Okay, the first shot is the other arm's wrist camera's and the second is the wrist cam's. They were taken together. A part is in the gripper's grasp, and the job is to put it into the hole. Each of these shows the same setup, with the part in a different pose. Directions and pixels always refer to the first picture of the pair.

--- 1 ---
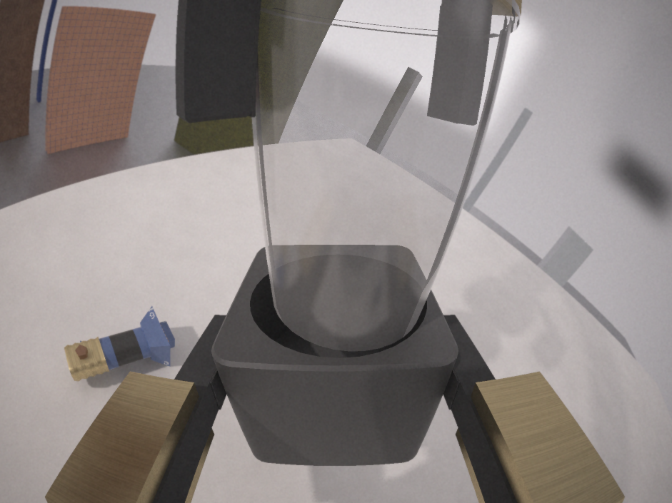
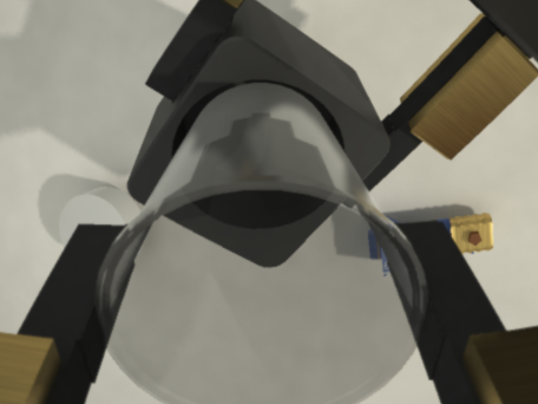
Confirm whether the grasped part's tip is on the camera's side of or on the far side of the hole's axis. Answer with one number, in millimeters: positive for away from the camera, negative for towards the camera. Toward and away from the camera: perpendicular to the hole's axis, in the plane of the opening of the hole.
-4.6

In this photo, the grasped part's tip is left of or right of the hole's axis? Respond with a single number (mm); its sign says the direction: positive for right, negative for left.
+2.8
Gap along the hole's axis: 2.9 mm

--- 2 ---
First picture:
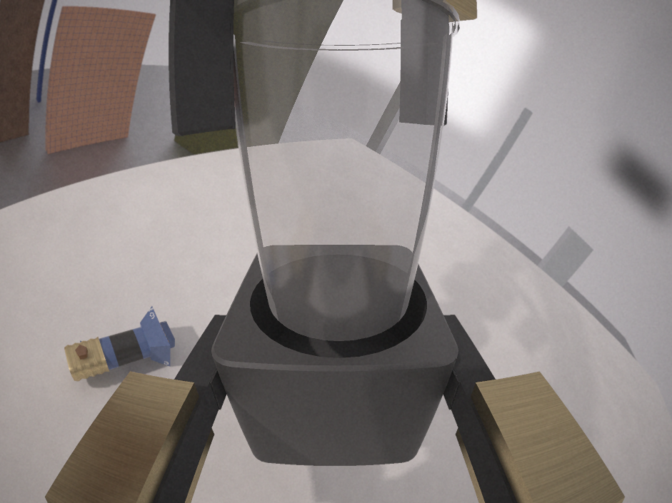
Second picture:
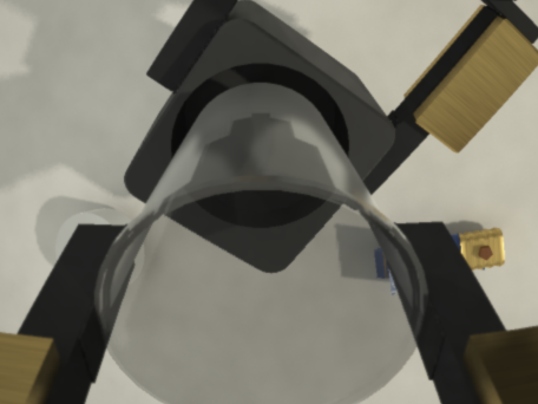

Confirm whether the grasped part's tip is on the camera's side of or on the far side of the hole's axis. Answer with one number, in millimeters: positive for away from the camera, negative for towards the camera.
0.0

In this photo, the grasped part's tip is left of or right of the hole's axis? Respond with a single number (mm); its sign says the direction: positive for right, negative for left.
0.0
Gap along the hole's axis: 0.2 mm

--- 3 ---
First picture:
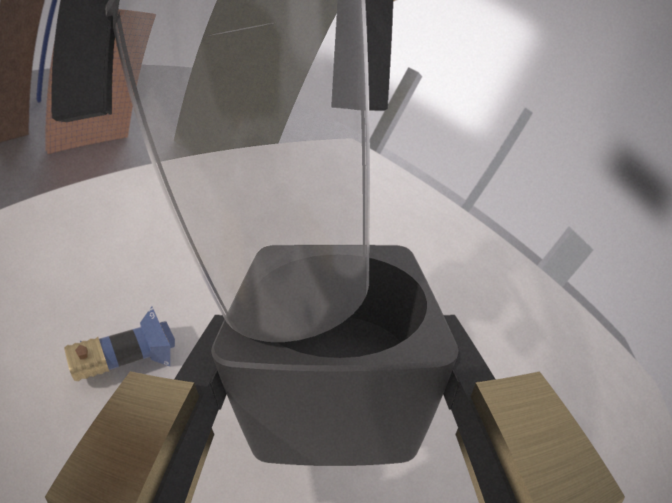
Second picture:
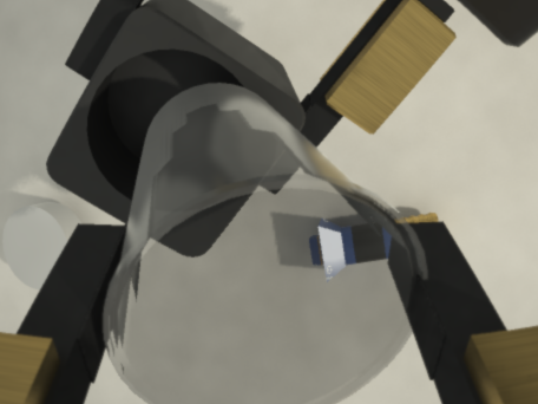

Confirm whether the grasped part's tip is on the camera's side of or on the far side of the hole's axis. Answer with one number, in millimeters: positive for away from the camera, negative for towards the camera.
-4.6

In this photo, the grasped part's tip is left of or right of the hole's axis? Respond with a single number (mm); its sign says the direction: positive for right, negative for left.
-14.4
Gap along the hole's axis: 6.5 mm
